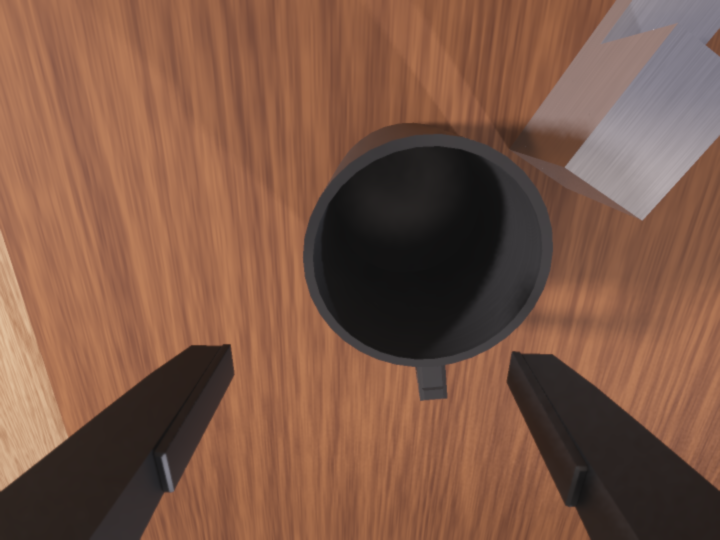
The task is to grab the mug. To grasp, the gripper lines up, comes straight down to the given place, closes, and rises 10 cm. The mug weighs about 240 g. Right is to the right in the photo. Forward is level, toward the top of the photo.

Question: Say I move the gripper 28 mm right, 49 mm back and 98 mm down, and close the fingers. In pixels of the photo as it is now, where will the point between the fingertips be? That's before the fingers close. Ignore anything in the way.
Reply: [423, 331]

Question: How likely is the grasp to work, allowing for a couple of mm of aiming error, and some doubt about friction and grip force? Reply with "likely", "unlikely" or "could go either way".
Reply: likely

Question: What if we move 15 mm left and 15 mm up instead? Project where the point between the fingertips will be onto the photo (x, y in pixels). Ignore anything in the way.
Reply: [300, 400]

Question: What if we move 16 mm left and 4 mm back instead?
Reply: [306, 372]

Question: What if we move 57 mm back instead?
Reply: [367, 518]

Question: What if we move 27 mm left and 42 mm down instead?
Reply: [295, 290]
